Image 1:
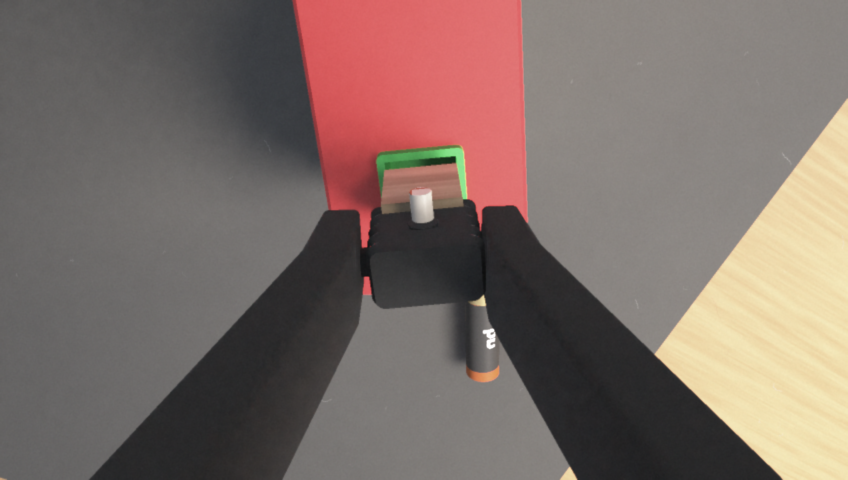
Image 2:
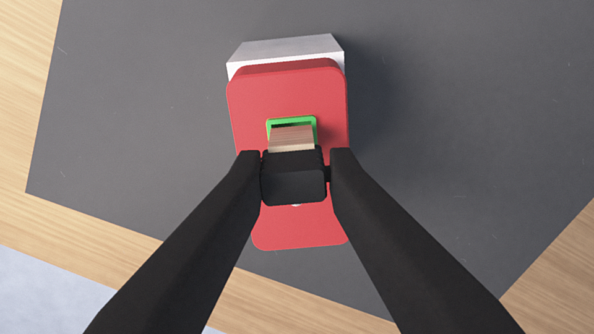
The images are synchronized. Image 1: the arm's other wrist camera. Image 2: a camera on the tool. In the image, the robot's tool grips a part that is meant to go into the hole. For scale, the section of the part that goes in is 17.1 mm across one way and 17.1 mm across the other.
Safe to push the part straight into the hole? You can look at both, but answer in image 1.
Yes. It's lined up and straight, so slide it straight in.

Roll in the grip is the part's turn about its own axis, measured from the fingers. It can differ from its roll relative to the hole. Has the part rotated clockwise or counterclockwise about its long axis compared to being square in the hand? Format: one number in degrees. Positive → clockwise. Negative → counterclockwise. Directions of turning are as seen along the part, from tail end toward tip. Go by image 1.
-4.1

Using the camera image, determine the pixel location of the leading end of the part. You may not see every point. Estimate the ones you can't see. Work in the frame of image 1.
(423, 196)

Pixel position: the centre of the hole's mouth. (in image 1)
(423, 192)

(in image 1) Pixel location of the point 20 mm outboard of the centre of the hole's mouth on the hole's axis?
(425, 226)

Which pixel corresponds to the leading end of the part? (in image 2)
(292, 143)

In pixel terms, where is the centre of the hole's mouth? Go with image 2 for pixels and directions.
(293, 141)

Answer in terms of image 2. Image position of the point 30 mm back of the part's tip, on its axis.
(293, 175)

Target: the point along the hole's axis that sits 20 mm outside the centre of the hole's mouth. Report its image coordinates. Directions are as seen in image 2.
(293, 160)

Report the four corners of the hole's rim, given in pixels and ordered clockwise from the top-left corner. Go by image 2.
(270, 124), (311, 120), (314, 157), (275, 161)

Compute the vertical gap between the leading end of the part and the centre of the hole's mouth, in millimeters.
2.4 mm

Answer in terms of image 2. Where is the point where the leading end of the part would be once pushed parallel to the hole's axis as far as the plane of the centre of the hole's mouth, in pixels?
(292, 141)

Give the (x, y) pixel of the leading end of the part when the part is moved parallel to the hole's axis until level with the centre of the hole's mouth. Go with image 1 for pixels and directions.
(423, 192)

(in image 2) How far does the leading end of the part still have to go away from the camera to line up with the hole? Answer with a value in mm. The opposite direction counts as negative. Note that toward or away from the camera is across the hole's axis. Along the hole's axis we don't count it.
0.0
